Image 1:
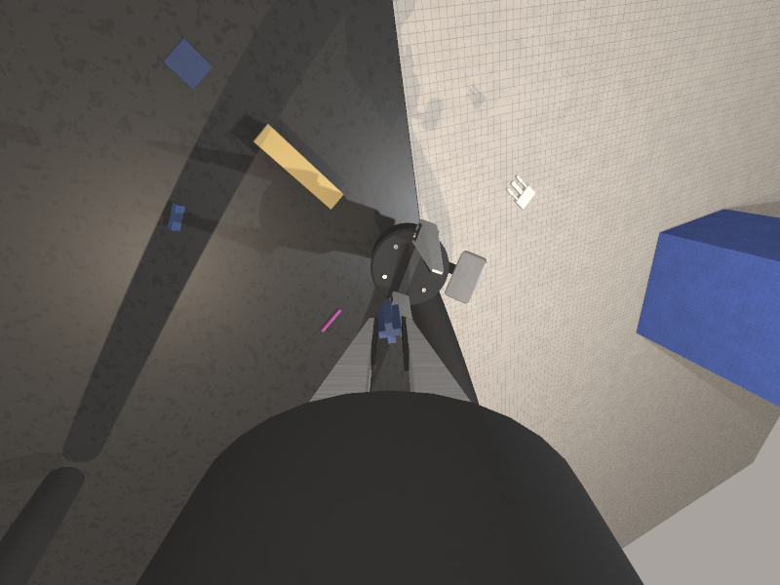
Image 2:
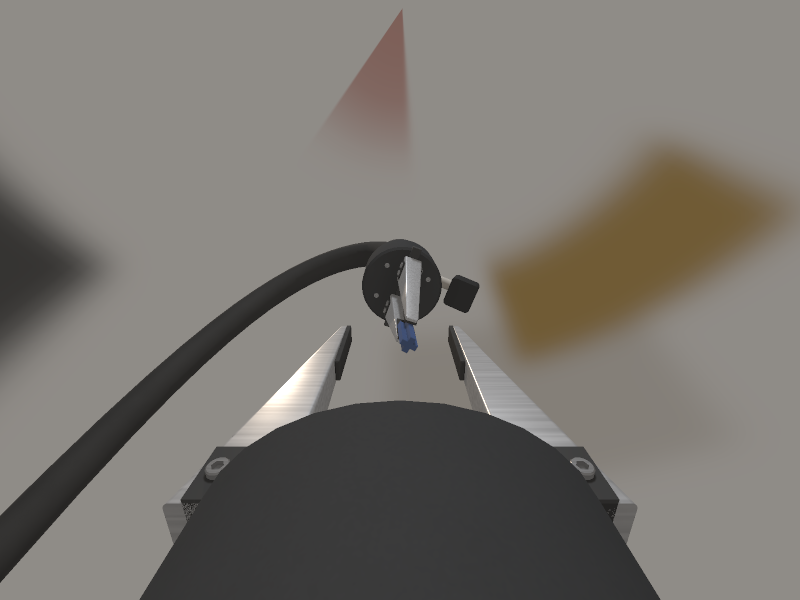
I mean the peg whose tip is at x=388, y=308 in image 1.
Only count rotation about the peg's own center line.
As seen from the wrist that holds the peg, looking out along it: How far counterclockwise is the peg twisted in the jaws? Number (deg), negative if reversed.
11
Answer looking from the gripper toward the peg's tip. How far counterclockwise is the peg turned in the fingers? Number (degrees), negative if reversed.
11
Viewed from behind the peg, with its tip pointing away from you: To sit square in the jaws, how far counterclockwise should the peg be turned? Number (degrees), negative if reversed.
-11
